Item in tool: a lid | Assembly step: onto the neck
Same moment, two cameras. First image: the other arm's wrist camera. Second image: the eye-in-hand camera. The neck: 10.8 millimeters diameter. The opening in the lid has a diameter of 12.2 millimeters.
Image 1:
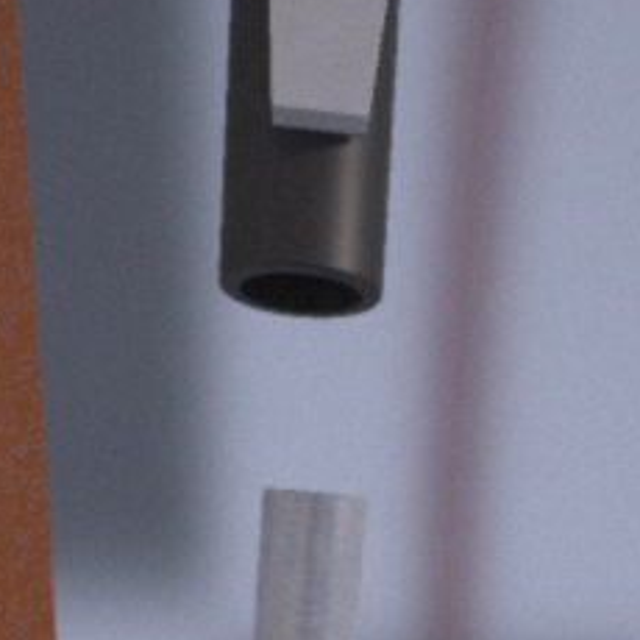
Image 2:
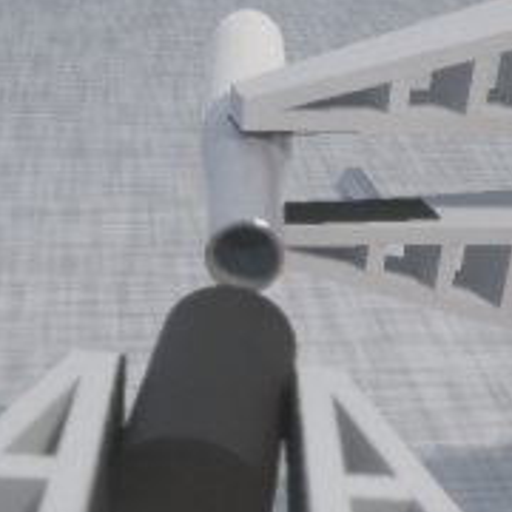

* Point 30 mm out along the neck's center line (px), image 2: [244, 370]
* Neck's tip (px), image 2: [245, 257]
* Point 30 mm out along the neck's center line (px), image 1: [341, 168]
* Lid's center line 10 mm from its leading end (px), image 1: [306, 187]
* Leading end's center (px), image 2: [229, 345]
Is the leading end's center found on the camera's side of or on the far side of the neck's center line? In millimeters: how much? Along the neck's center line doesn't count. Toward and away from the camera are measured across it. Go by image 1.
2 mm to the far side
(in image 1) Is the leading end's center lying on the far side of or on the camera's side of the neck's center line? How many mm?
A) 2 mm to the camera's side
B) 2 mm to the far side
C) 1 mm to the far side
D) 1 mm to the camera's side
B
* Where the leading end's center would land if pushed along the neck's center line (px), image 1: [286, 490]
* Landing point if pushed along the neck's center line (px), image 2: [231, 277]
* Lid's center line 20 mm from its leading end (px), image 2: [204, 440]
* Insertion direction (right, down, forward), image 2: [-0.04, -0.51, 0.86]
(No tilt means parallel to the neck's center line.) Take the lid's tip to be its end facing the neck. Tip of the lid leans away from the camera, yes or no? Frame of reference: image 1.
No
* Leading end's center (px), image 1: [300, 294]
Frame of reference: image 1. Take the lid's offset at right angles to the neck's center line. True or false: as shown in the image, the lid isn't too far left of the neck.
False
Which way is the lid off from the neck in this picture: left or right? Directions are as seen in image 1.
left
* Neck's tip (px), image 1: [316, 493]
